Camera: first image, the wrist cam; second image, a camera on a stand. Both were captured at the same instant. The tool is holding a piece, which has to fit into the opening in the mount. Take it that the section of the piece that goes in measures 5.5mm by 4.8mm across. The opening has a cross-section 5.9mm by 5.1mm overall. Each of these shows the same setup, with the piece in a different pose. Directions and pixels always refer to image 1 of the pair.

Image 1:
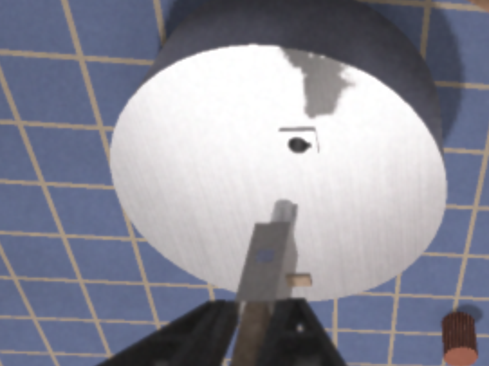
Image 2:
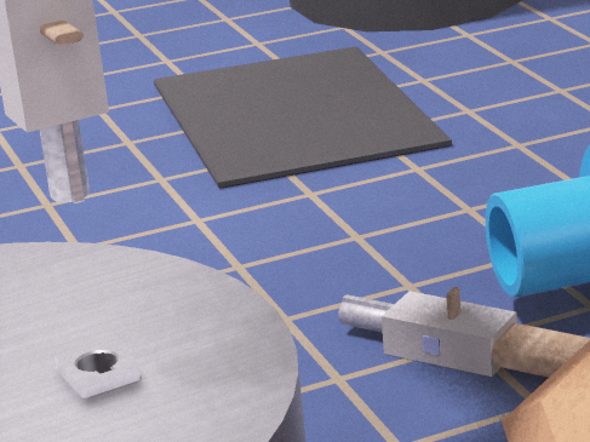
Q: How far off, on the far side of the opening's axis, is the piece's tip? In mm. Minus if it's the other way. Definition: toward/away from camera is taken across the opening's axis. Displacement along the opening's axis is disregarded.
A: 0.0
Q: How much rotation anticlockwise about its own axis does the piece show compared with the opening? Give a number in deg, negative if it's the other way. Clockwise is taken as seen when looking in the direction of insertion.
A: 0
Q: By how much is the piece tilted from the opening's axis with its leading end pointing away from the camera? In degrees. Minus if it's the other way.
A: 0
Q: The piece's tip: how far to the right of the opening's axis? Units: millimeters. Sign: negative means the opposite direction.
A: 0.0

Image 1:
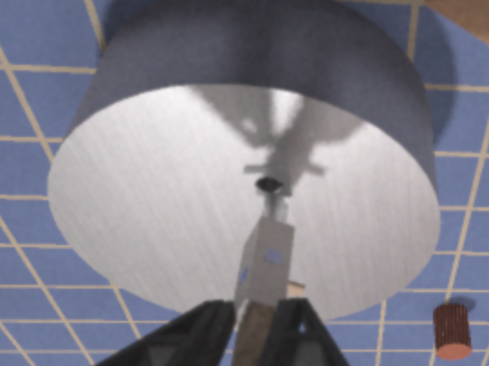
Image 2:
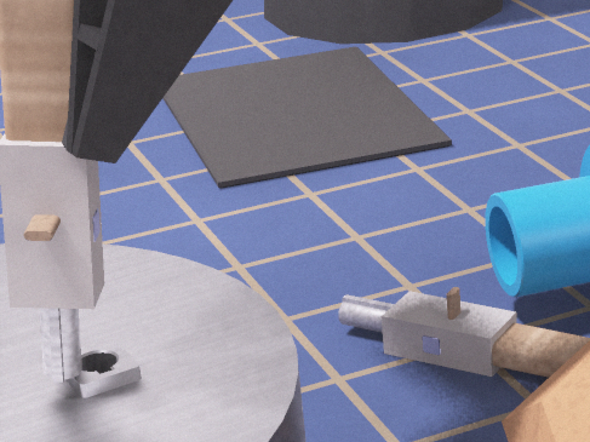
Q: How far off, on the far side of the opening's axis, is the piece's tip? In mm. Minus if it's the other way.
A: 4.4
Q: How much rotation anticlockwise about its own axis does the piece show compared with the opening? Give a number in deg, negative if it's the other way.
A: -32
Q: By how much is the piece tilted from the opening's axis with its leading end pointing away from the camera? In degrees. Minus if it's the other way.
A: 5
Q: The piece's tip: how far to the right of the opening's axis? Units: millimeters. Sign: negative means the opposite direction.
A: 2.0

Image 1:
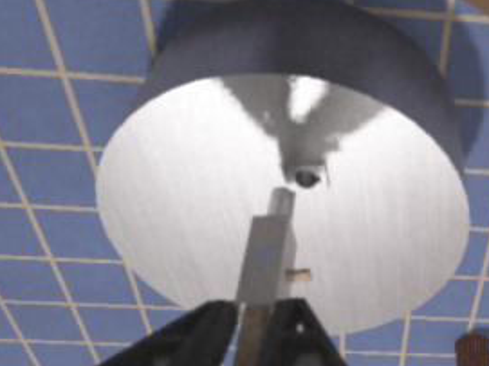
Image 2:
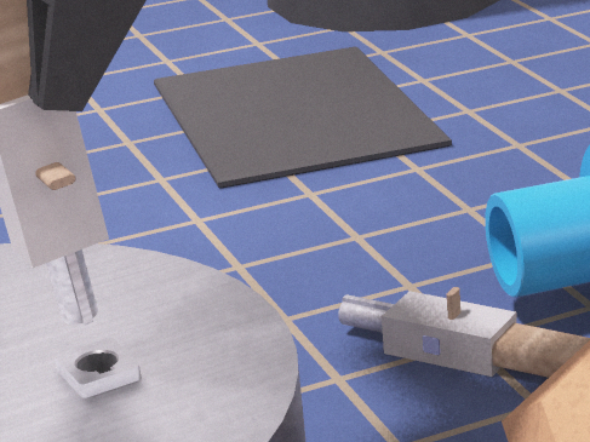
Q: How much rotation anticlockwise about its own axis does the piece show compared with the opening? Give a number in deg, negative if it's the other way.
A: 0
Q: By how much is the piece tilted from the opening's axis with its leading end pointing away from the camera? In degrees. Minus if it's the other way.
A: -5
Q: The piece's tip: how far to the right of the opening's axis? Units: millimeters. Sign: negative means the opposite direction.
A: -4.5

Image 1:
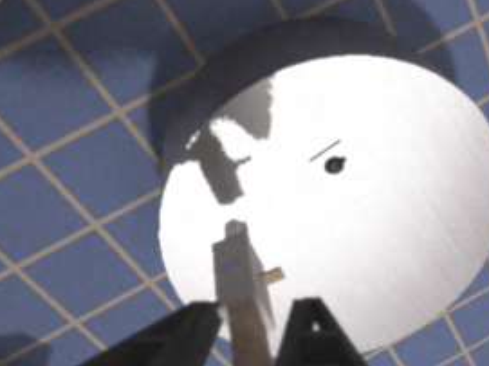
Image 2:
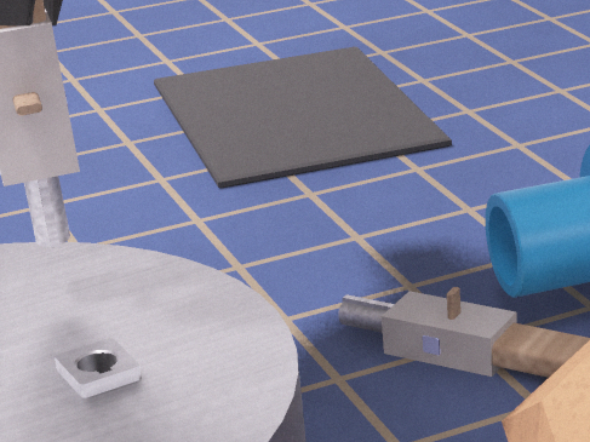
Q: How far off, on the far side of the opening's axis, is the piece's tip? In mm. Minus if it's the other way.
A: 4.5
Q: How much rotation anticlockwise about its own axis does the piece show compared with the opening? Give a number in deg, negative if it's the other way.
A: -14
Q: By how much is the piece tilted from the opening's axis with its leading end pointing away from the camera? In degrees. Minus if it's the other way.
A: -2
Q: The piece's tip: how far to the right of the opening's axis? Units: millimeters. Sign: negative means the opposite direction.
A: -26.3

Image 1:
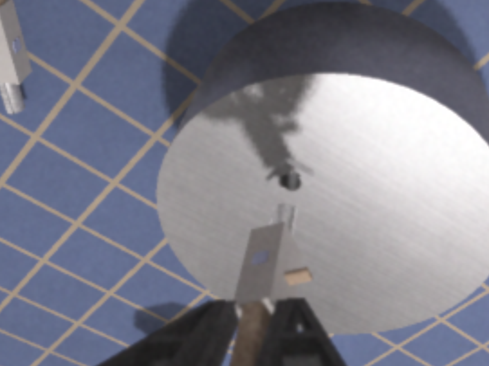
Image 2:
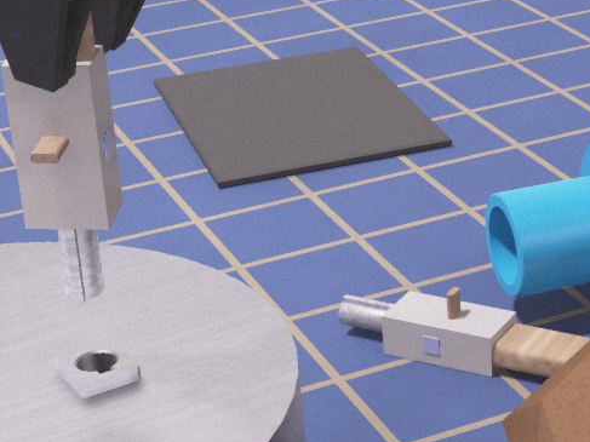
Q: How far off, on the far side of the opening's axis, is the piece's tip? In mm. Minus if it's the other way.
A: 0.0
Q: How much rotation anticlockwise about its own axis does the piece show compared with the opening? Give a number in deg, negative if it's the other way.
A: -36
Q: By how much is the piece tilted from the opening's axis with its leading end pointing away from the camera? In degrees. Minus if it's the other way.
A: 3

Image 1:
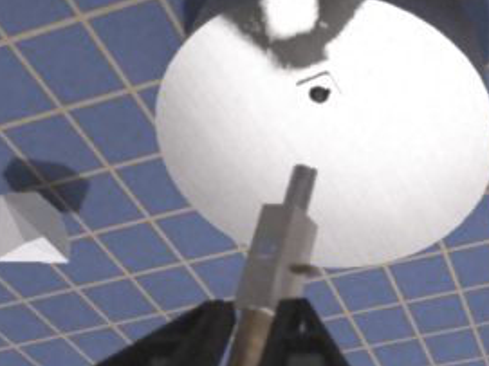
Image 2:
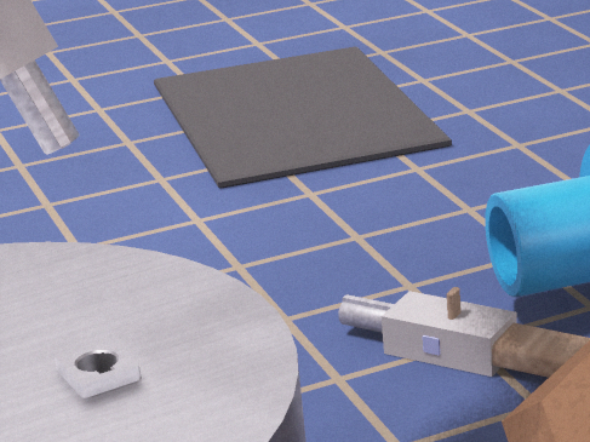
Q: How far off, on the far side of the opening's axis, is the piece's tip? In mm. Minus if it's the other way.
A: 0.0
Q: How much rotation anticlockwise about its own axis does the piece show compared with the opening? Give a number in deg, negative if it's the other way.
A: -6
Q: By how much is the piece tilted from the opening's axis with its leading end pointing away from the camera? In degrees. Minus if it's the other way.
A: -25
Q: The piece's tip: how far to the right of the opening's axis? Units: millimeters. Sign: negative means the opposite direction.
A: 0.0
